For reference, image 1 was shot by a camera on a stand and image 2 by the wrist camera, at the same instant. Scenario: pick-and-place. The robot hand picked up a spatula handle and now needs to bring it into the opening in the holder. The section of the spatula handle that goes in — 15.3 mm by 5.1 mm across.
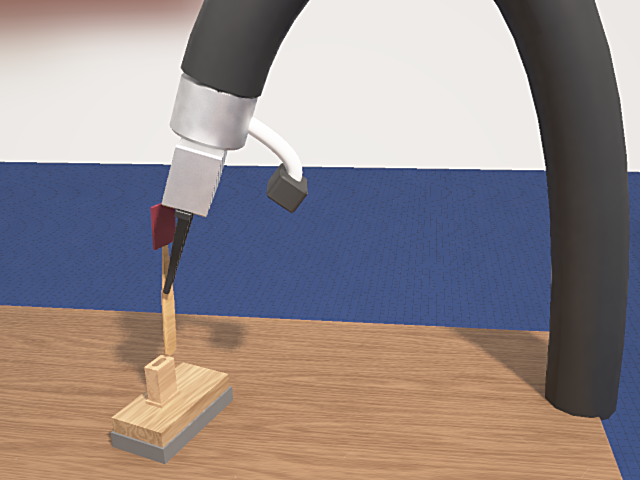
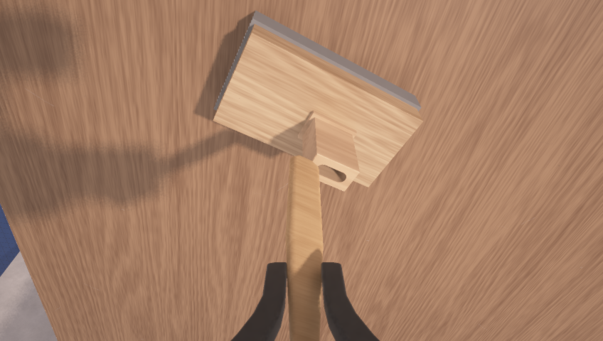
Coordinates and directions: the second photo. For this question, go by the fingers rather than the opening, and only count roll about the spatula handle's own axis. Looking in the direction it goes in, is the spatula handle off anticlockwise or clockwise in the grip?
clockwise

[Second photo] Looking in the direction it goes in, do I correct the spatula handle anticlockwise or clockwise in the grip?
anticlockwise

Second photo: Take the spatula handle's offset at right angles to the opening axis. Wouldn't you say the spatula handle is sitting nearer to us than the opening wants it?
Yes

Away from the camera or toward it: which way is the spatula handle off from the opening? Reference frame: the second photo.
toward

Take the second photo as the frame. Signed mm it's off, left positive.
13.1 mm

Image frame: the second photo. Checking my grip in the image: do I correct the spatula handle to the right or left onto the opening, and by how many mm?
Right, 13.1 mm

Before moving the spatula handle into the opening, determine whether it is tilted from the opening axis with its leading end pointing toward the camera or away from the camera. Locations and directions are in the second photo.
Away

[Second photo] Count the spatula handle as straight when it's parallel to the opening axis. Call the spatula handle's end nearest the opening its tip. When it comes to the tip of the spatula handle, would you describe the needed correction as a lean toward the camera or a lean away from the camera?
Toward
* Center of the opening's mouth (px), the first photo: [159, 362]
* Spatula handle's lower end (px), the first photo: [170, 354]
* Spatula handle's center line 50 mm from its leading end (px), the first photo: [168, 306]
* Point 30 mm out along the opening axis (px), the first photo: [155, 333]
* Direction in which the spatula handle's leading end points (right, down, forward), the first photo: [-0.02, 0.94, 0.35]
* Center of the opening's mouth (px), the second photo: [331, 173]
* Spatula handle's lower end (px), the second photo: [304, 160]
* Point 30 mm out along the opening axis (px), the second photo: [335, 215]
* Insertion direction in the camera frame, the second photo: [0.00, -0.61, 0.79]
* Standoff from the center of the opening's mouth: 0.3 mm
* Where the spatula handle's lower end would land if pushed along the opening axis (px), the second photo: [304, 159]
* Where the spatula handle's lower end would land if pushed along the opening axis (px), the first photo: [170, 354]
